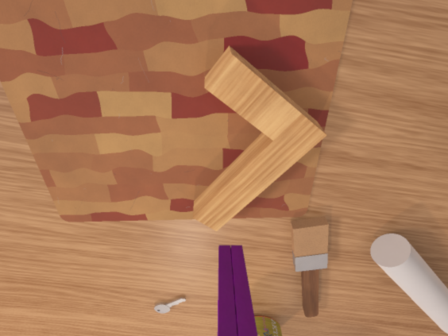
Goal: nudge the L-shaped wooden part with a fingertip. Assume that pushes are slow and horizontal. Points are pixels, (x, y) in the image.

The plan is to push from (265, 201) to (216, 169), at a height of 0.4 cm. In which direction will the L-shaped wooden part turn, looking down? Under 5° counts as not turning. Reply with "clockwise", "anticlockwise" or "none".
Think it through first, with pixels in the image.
In the image, it goes mostly left.
The center of mass is at (251, 149). Projected to the push's height, it's at (250, 144).
The push's line passes below the center of mass.
Pushing left, below the center of mass, turns it clockwise.
Answer: clockwise
